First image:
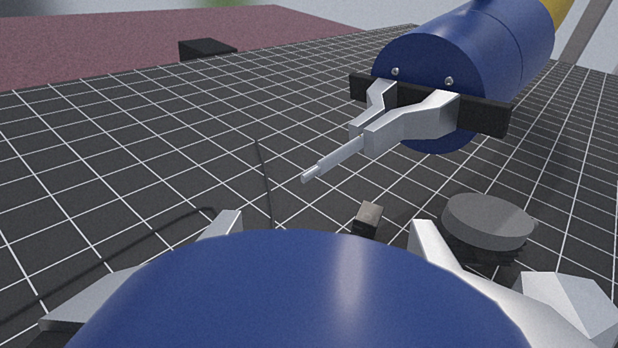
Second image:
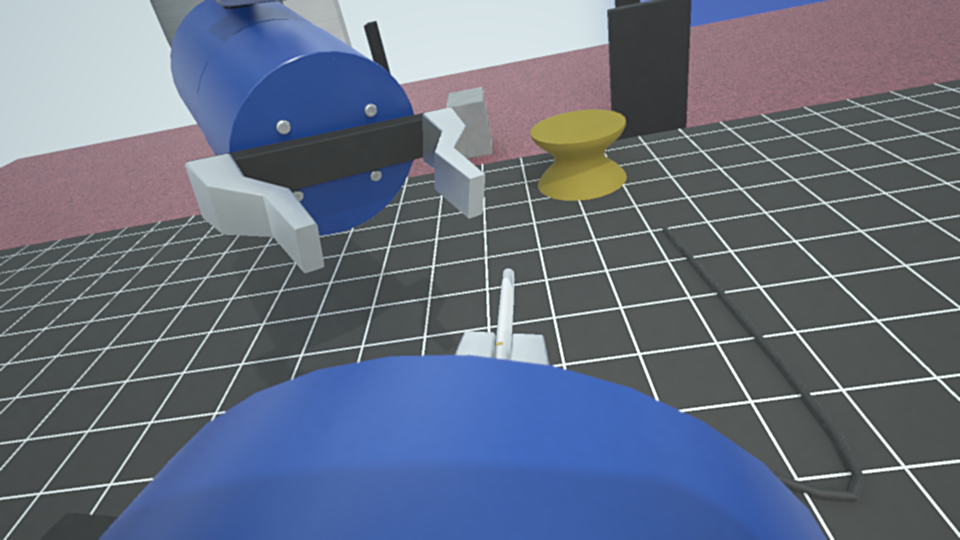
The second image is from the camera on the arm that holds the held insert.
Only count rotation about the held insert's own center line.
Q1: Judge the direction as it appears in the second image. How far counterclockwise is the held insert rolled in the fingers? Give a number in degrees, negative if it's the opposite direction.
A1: 8

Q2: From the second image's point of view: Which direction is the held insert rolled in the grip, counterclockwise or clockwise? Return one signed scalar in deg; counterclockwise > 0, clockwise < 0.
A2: 8

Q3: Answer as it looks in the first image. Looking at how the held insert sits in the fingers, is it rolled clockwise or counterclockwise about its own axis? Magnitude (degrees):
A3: 8° clockwise
